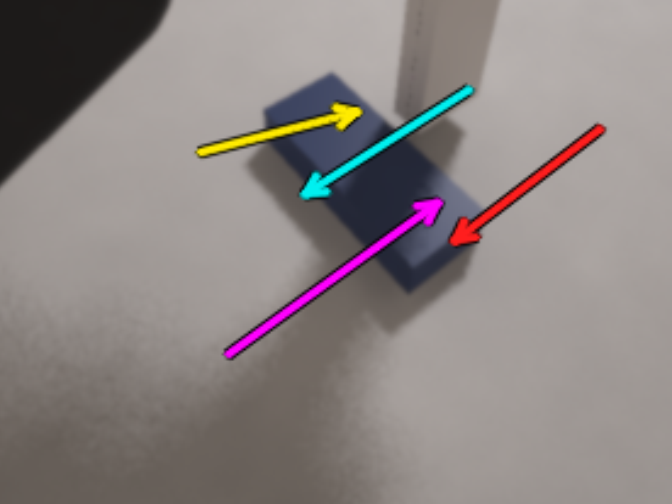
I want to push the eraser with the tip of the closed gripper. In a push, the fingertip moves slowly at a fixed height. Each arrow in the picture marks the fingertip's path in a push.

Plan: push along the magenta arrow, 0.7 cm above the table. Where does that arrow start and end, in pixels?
From [228, 354] to [438, 202]

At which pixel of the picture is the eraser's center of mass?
[366, 172]

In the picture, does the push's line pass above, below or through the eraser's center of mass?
Below it

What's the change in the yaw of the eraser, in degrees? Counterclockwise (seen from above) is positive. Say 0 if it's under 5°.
45
